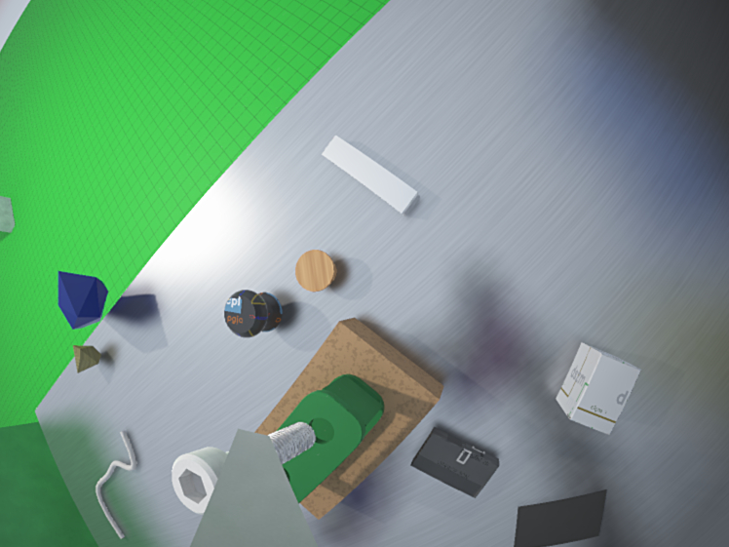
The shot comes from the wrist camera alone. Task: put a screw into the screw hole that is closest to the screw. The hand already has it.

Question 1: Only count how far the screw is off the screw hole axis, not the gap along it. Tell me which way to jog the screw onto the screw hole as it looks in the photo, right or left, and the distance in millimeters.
Left, 1.9 millimeters
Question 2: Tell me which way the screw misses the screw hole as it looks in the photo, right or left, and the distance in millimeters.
Right, 1.9 millimeters
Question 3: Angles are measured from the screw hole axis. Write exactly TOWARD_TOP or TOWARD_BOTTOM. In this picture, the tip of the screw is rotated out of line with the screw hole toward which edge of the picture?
TOWARD_BOTTOM
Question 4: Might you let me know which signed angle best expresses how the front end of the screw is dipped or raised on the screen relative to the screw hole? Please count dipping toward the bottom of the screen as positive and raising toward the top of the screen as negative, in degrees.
+4°
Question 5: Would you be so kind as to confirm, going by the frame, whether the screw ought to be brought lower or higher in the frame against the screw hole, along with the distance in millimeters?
Lower, 6.4 mm
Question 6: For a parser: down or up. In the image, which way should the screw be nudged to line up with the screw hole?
down
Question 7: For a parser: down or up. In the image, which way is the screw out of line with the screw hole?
up
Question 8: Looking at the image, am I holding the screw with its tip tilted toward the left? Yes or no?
No
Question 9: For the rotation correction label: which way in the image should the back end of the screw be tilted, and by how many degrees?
Right, 3°
